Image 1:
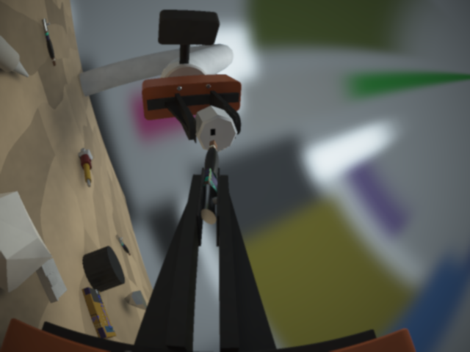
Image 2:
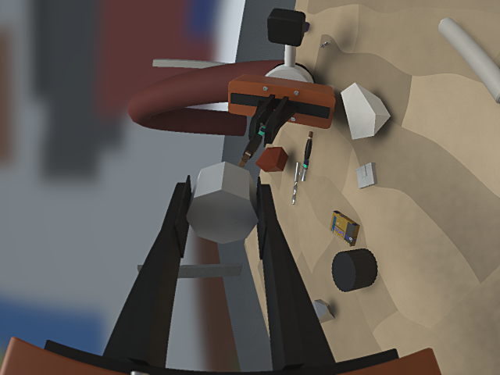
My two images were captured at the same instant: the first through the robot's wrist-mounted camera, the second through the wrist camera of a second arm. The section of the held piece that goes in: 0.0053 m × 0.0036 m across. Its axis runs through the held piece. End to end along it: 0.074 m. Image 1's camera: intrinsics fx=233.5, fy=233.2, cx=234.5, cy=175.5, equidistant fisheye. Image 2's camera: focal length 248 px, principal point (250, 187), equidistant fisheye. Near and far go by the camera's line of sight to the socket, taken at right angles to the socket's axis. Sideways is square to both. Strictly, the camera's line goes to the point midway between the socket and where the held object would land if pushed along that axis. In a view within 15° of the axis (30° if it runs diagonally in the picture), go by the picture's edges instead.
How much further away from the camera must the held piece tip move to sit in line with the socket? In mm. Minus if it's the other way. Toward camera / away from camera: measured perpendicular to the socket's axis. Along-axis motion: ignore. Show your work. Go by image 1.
Image 1: leading end at (213, 143), socket at (212, 132)
Image 2: leading end at (241, 164), socket at (233, 182)
Let g be the gap along the axis, d the offset away from image 1's camera, and s the offset to the right in image 1
s ≈ -3.8 mm
In image 1 it looks 7.0 mm out along the axis: 0.47 g + 0.88 d + 0.02 s = 7.0
In image 2 it looks 11.4 mm out along the axis: 0.57 g - 0.74 d + 0.35 s = 11.4
Solving: g = 19.4 mm, d = -2.3 mm
Final answer: 2.3
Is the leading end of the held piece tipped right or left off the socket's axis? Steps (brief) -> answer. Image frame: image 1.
Leading end at (213, 143)
50 mm back along its center line: (210, 185)
If it were straight, that would be at (236, 183)
The difference has a component of 22.9 px left
At about 1.83 px/mm, that's 22.9 / 1.83 = 12.5 mm
Its back end leans asin(12.5 / 50) = 14° that way, so its leading end points right
Final answer: Right
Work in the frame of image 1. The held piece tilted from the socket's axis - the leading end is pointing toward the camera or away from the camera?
Away
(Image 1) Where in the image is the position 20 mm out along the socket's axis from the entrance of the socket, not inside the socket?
(219, 143)
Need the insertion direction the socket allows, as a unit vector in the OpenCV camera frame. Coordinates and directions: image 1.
[-0.32, -0.56, 0.77]
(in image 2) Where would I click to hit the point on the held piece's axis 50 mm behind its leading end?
(260, 133)
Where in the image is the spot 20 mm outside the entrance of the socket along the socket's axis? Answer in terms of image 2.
(234, 163)
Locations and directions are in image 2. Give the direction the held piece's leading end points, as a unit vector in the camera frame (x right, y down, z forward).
[-0.26, 0.55, -0.79]
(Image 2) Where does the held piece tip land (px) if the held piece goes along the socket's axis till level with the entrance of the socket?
(241, 182)
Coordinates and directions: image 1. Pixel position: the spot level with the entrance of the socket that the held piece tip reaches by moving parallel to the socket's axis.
(207, 132)
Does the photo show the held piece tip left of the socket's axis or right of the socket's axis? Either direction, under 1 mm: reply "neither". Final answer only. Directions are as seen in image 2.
Right
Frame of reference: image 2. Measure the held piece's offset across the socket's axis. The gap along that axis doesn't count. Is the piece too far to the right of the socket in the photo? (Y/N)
Y
